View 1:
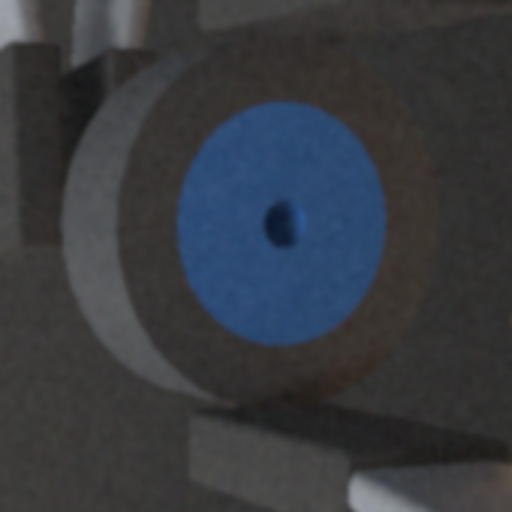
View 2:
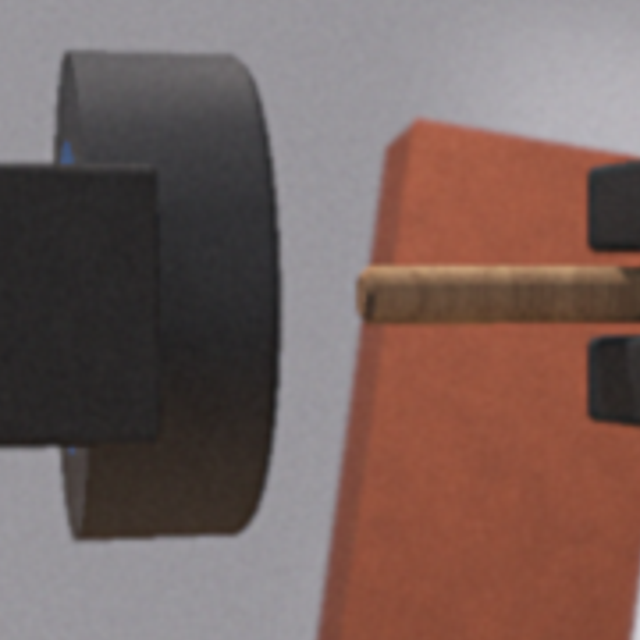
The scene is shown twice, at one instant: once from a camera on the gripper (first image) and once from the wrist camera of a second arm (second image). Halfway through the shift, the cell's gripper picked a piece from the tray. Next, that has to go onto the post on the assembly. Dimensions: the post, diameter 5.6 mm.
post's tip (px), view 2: (360, 296)
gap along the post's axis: 11.8 mm
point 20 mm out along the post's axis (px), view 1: (251, 223)
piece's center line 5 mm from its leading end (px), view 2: (183, 297)
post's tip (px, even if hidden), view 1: (172, 223)
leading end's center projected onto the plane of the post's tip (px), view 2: (360, 296)
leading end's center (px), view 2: (236, 297)
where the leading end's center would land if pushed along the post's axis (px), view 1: (172, 223)
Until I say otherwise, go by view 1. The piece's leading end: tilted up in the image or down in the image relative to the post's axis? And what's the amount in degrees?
0.0 degrees
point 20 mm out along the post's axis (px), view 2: (148, 297)
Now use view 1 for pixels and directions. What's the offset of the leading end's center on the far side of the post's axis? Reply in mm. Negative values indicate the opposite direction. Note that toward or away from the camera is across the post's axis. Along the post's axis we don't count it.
0.0
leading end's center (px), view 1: (216, 223)
